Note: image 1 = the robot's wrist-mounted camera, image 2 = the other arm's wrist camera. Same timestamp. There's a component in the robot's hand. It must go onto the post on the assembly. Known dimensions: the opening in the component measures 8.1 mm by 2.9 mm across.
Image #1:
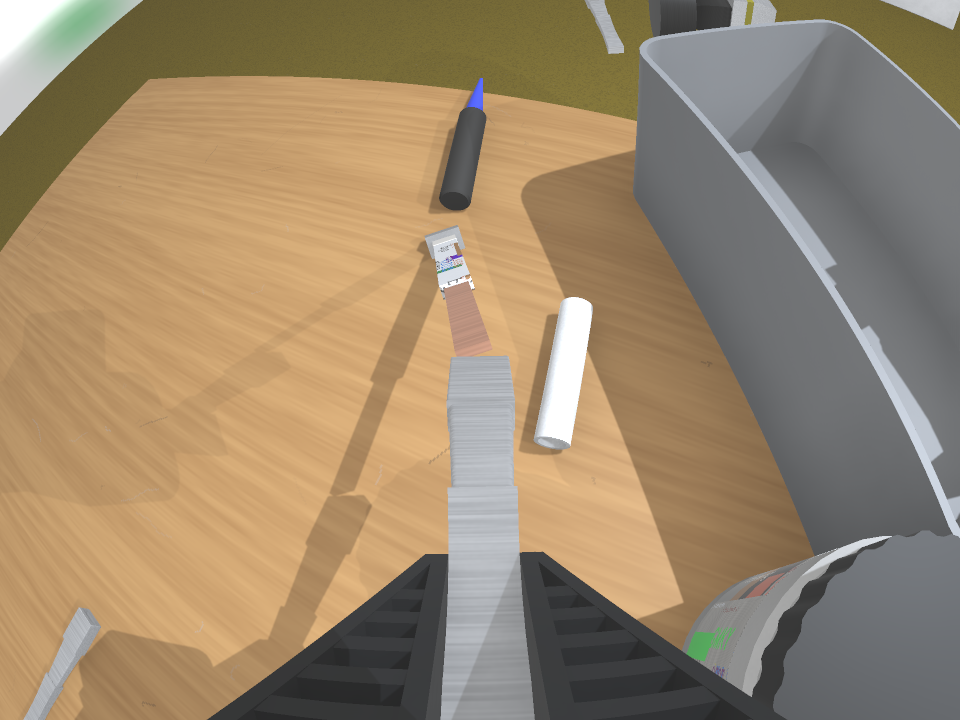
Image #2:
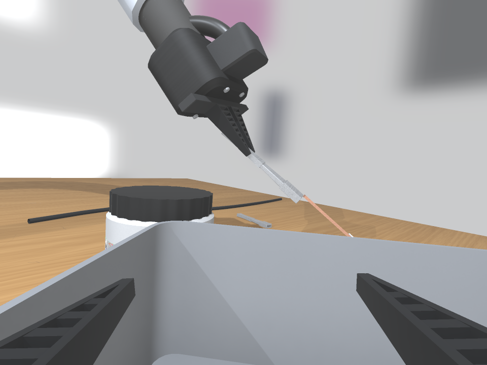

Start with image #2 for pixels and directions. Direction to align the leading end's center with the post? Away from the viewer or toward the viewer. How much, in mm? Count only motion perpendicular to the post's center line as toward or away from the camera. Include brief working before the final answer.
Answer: Image #2: leading end at (299, 199), post at (304, 195)
Image #1: leading end at (480, 370), post at (473, 350)
Let g be the gap along the axis, d the offset away from image #2's camera, and s the offset downward in image #2
s ≈ 4.4 mm
In image #2 it looks 0.8 mm out along the axis: 0.98 g + 0.2 d = 0.8
In image #1 it looks 0.2 mm across the axis (right is positive): -1.0 d + 0.07 s = 0.2
Solving: g = 0.8 mm, d = 0.1 mm
Answer: 0.1 mm toward
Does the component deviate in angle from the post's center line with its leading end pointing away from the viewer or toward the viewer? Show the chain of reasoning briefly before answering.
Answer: If it were straight, the component would be seen about 79° from end-on
It's seen about 85° from end-on
Its rear end leans 85 - 79 = 6° away from the viewer, so its leading end points toward the viewer
Answer: toward
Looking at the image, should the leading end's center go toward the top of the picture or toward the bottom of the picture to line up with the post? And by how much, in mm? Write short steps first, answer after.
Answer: Leading end at (299, 199), post at (304, 195)
Gap along the axis ≈ 0.8 mm
Pushed straight on, it lands at (300, 199)
Its miss has a component of 5.3 px toward the bottom of the picture
Scale that way ≈ 1.21 px/mm
Offset = 5.3 / 1.21 = 4.4 mm
Answer: 4.4 mm up
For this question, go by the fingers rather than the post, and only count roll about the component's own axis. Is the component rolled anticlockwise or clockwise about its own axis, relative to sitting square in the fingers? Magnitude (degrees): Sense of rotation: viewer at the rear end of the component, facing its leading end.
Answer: 0 degrees
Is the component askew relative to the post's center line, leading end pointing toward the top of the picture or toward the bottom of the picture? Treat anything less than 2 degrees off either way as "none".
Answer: none
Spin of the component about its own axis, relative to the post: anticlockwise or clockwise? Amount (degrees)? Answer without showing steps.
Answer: 16 degrees clockwise
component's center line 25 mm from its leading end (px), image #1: (481, 434)
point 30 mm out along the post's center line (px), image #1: (492, 420)
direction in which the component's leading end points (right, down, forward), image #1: [-0.01, -0.41, 0.91]
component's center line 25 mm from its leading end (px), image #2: (277, 178)
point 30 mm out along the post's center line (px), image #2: (277, 171)
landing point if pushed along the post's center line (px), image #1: (479, 369)
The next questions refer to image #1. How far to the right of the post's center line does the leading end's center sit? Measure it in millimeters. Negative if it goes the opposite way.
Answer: 0.2
